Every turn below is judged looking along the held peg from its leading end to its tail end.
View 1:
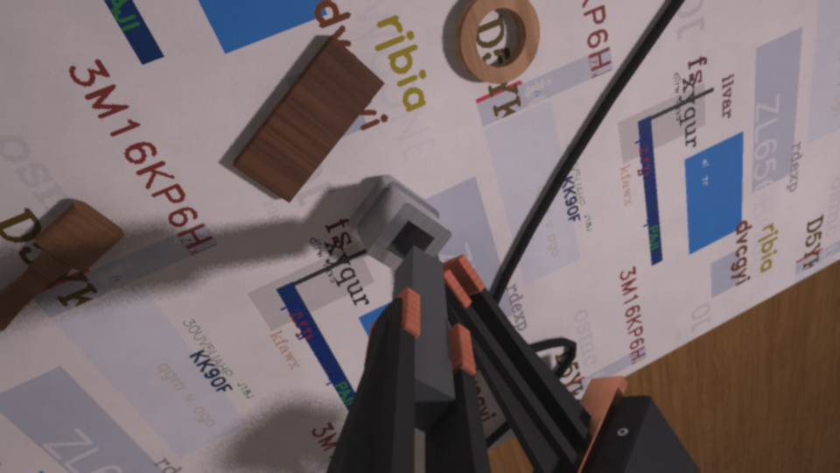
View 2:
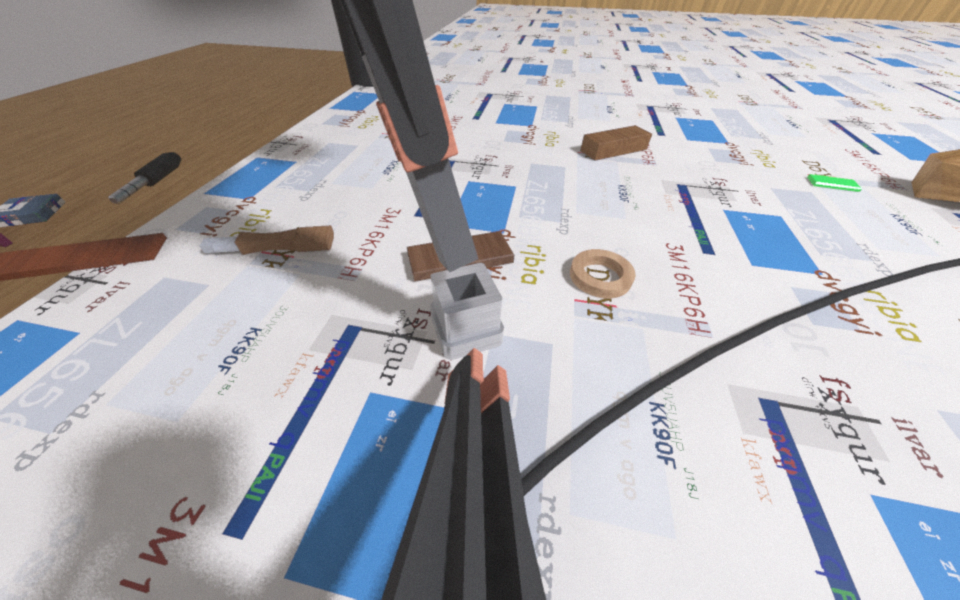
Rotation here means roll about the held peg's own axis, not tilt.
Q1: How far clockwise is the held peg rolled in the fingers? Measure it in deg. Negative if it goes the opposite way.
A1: 7
